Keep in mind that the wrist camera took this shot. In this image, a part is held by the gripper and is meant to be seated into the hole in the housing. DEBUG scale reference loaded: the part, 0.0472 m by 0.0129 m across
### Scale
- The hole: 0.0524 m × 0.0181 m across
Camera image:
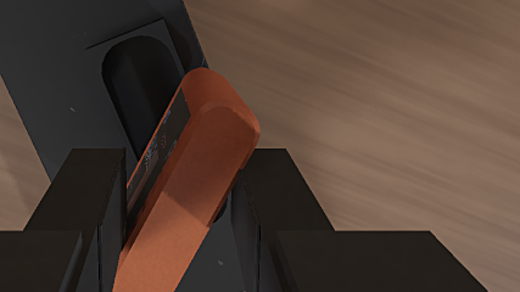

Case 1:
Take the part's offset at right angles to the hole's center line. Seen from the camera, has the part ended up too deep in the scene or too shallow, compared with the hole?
Too deep
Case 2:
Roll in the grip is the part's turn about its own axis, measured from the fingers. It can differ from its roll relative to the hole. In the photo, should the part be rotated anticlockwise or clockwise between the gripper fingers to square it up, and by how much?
It should be rotated 28° anticlockwise between the fingers.
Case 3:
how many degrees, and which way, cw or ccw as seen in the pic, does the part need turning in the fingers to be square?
28° ccw
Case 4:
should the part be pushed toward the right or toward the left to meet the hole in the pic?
toward the left
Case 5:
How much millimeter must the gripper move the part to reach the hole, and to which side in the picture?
1.4 mm to the left
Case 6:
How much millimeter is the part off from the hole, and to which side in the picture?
1.4 mm to the right
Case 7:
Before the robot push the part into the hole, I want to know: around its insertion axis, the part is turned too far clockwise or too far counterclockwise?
Too far clockwise
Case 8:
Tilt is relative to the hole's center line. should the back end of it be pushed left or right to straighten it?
left
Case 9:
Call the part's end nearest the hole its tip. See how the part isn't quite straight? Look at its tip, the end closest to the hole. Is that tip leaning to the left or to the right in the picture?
Left
